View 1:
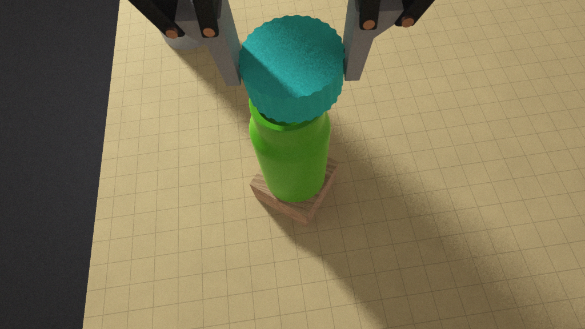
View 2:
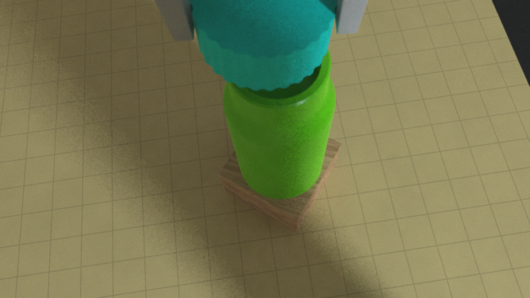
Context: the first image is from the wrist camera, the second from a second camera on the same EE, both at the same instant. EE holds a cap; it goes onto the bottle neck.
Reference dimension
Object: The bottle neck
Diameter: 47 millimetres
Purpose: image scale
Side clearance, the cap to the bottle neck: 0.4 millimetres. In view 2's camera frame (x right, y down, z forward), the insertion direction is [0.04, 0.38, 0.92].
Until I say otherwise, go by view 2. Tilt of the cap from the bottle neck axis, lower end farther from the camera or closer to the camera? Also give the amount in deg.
0°
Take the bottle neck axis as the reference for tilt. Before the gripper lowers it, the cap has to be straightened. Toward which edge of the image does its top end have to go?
Left
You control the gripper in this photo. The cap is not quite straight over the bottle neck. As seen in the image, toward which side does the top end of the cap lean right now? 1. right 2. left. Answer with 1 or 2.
1
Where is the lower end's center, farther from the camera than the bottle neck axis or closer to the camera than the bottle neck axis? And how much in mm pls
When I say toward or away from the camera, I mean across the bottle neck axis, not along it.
farther, 2 mm
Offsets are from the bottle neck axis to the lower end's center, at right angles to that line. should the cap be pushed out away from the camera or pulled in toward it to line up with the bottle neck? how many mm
pulled in toward the camera, 2 mm
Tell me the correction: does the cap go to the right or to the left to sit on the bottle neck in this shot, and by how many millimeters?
To the right, 5 millimeters
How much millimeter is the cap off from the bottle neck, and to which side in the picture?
5 mm to the left
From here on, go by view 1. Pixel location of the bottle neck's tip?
(286, 98)
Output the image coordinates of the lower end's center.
(294, 82)
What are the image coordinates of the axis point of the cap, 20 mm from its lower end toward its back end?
(291, 56)
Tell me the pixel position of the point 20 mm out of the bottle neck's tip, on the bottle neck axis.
(284, 77)
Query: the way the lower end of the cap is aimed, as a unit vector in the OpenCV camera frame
[0.09, 0.40, 0.91]
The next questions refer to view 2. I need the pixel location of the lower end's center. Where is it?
(263, 33)
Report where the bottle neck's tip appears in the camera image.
(277, 60)
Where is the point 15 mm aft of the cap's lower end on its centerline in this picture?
(263, 8)
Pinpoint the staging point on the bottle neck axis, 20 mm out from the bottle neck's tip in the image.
(276, 32)
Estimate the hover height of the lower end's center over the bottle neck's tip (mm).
17 mm
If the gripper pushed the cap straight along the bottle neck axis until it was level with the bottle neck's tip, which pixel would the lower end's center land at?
(265, 58)
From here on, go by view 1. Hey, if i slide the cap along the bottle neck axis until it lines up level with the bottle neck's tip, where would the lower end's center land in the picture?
(295, 100)
